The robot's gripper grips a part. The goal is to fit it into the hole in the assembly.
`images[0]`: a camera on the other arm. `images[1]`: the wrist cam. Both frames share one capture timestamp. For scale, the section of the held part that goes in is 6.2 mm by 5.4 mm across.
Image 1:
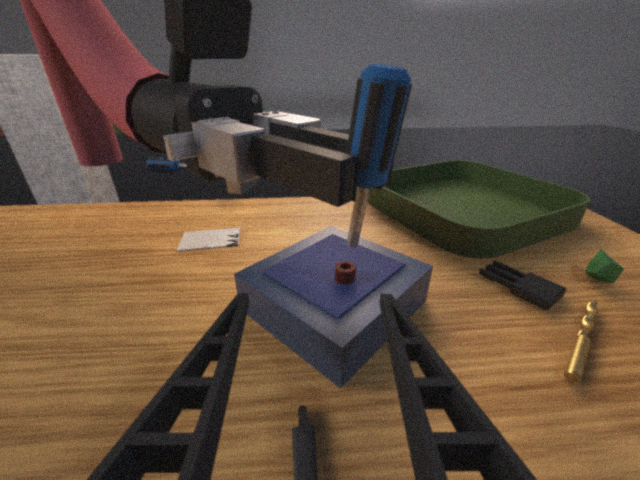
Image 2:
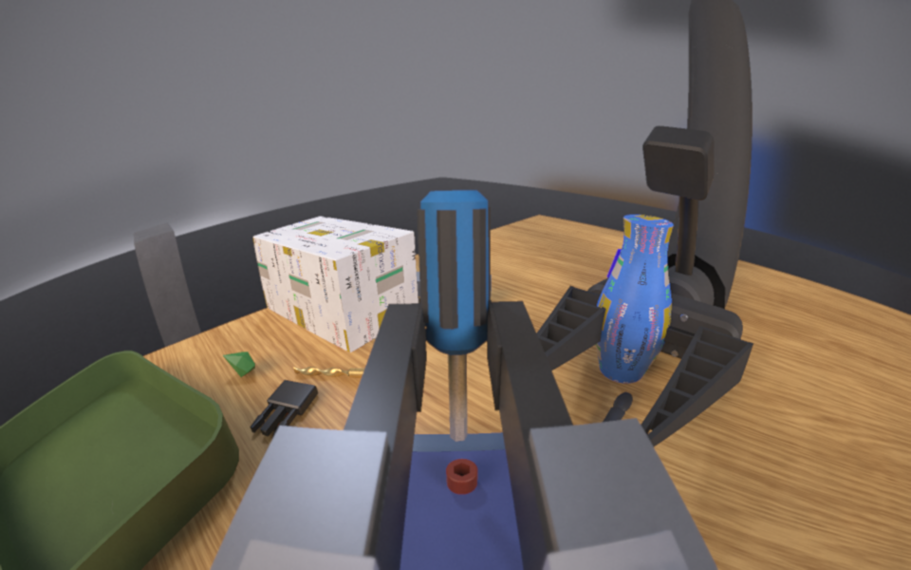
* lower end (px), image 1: (352, 244)
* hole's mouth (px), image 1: (345, 266)
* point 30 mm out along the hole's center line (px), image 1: (347, 217)
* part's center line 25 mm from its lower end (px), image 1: (360, 203)
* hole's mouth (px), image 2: (461, 469)
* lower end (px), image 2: (458, 437)
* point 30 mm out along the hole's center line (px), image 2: (461, 412)
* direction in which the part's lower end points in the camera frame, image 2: [0.02, 0.97, 0.25]
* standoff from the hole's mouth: 14.9 mm
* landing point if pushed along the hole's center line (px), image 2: (459, 463)
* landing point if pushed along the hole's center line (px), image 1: (351, 267)
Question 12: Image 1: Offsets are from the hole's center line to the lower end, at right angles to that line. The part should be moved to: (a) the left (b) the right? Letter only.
a
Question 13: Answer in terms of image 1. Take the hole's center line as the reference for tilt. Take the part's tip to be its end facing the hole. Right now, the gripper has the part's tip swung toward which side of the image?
Left
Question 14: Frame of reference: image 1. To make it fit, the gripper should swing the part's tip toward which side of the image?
Right
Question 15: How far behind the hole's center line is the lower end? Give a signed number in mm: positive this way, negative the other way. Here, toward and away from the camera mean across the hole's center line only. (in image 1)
-1.1
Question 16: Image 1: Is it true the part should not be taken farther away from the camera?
No
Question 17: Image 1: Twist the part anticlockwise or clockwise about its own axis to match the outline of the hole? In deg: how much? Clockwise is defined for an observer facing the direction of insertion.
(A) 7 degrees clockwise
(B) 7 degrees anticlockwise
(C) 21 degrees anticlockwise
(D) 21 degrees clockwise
C
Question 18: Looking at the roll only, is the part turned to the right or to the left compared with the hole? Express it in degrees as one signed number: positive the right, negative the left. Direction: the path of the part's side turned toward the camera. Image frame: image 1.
-21
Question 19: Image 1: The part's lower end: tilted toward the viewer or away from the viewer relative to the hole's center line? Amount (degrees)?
5 degrees away
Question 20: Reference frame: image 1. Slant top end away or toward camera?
away
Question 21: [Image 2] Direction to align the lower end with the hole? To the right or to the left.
right
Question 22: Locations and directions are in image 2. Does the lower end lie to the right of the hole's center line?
no
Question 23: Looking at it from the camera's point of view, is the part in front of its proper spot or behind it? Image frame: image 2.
behind
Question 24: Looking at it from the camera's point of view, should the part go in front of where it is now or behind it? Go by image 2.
front
